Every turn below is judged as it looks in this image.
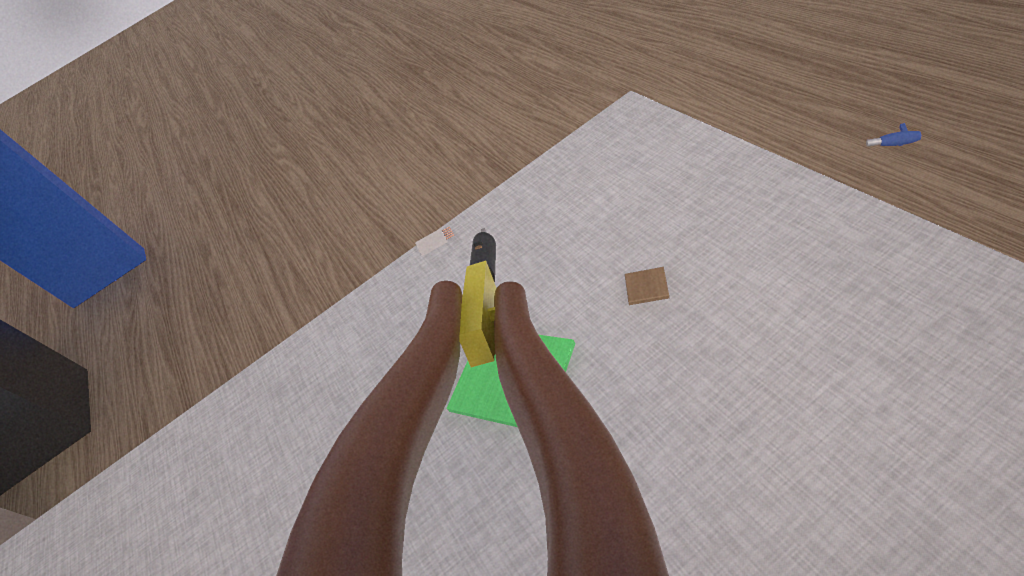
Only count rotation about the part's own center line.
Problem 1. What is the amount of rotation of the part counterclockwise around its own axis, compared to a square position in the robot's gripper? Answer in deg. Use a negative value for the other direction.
20
